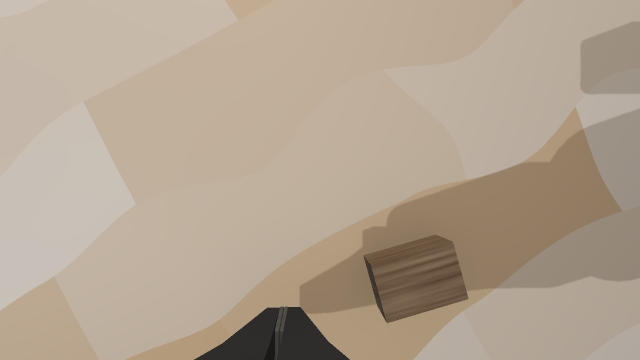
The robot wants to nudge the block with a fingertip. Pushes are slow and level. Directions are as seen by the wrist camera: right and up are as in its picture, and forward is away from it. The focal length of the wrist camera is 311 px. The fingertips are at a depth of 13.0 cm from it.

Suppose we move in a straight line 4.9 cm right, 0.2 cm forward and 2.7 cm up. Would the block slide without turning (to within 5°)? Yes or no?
No

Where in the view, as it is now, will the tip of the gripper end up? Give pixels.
[399, 256]
